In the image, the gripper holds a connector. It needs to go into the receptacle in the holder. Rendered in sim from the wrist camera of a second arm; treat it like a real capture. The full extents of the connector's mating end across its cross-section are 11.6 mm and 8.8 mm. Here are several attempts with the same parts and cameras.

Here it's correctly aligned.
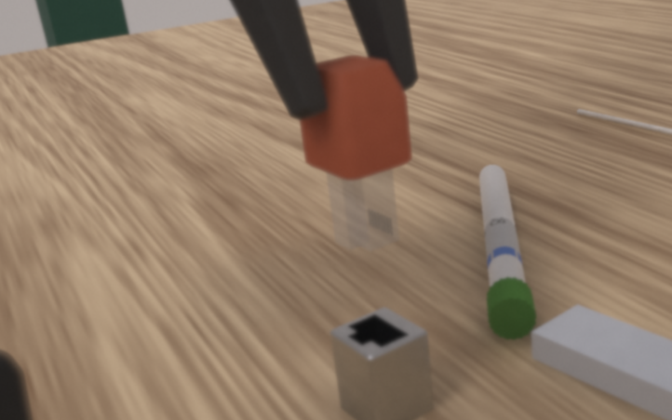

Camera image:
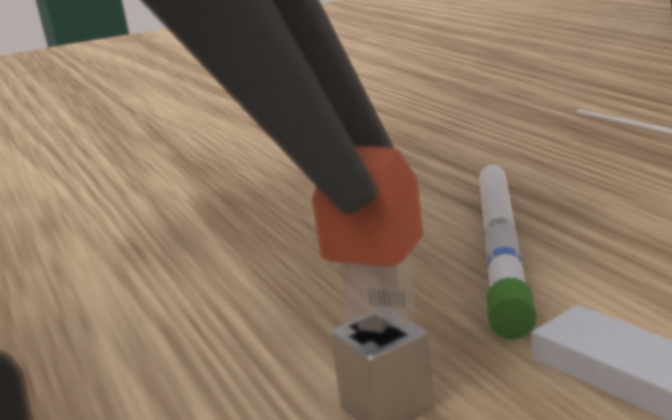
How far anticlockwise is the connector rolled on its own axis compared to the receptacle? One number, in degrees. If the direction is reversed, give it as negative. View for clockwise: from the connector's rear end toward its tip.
+32.1
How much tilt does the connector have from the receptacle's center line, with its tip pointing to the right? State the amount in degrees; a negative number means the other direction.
+0.7
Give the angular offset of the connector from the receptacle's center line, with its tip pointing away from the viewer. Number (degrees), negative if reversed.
+1.6
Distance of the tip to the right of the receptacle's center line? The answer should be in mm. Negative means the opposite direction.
+1
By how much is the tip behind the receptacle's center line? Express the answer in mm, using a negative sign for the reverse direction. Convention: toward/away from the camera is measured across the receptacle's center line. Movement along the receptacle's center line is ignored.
-2
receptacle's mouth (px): (377, 330)
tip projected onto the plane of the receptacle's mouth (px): (383, 334)
